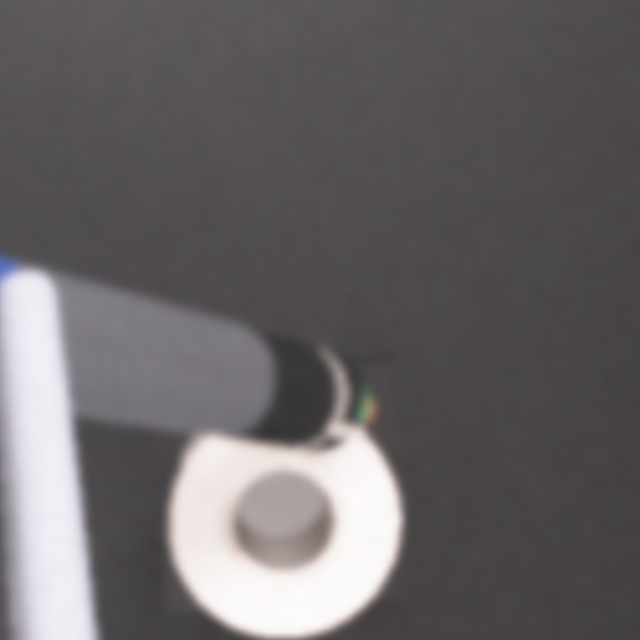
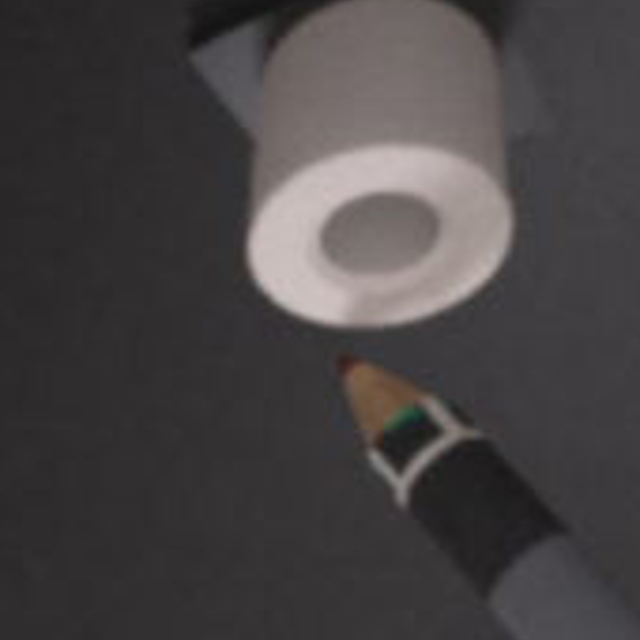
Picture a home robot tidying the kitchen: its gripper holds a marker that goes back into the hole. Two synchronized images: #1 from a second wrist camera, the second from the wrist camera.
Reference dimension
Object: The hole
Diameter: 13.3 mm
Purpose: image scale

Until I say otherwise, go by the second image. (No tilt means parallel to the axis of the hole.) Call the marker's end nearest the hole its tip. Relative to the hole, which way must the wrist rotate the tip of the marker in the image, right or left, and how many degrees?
Right, 30 degrees

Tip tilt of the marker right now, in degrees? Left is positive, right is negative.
+30°

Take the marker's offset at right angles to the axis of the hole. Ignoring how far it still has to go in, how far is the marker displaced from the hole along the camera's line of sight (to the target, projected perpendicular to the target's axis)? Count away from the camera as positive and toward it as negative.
+16.8 mm

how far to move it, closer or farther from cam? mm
closer, 16.8 mm

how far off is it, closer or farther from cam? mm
farther, 16.8 mm

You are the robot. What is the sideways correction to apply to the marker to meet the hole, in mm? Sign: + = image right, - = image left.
+4.8 mm

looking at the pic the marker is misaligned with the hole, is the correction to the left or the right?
to the right

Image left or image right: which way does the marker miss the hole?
Image left
